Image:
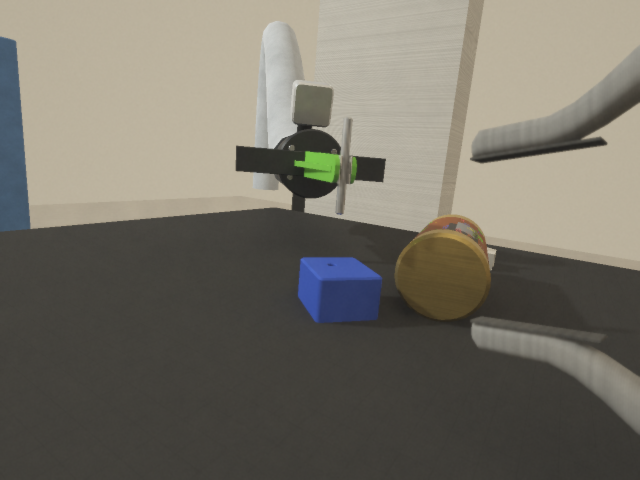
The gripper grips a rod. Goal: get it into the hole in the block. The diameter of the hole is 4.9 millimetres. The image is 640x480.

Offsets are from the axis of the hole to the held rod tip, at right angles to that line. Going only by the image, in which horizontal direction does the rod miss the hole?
Rightward
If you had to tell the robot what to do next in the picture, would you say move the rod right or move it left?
I'd say move it left.
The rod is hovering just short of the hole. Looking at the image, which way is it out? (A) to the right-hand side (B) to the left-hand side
A
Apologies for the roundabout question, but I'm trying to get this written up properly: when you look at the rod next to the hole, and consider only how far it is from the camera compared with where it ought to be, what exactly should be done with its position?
Move it farther from the camera
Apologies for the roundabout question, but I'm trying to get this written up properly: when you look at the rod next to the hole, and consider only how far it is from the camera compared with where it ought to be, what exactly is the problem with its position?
It's too close to the camera
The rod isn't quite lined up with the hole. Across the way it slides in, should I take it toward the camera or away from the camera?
away
